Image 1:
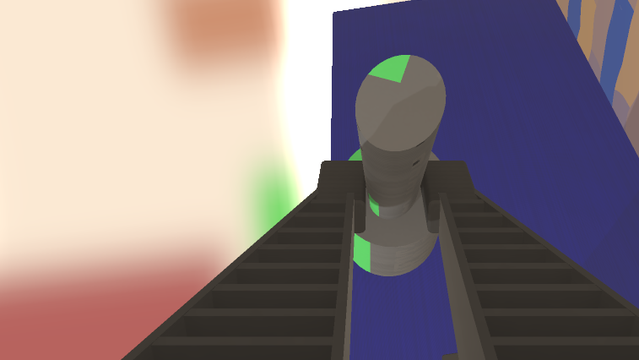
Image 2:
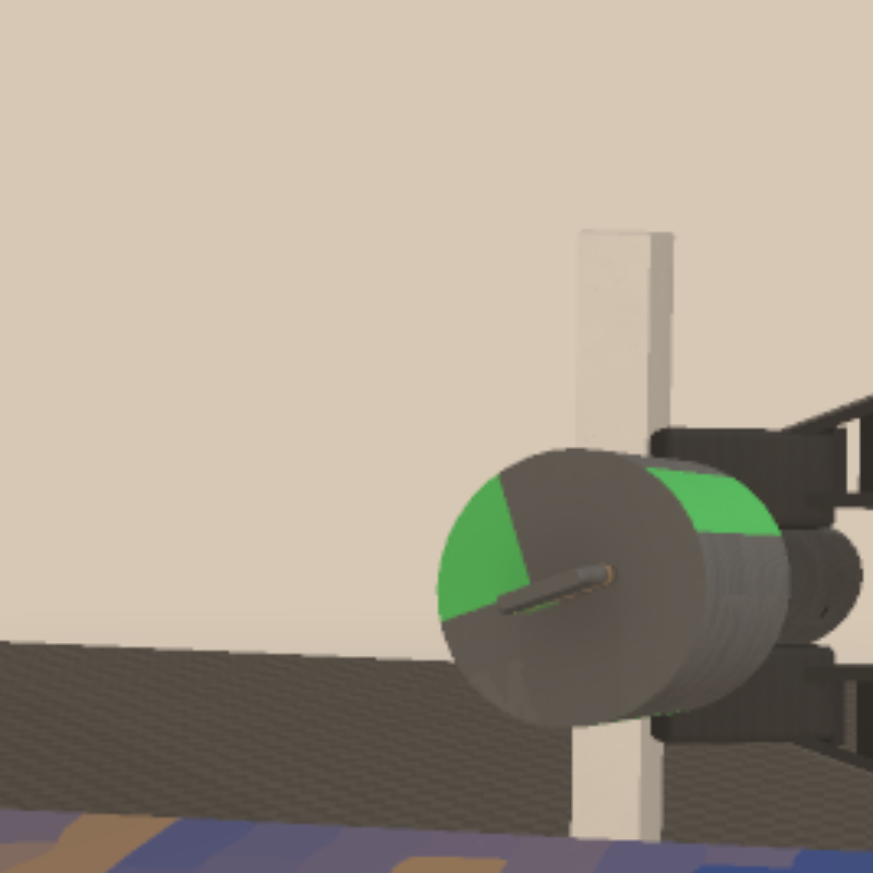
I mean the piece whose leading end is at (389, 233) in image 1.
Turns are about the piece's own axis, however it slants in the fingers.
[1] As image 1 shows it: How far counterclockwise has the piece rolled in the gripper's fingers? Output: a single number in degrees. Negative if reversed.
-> -18
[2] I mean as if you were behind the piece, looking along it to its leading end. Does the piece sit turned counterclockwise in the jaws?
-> No
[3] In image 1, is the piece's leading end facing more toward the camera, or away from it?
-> Away
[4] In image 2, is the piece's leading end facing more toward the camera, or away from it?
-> Toward
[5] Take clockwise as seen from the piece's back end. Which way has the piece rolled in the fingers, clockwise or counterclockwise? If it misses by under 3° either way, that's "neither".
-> Clockwise
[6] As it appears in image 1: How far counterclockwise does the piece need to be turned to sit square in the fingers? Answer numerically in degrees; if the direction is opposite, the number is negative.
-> 18
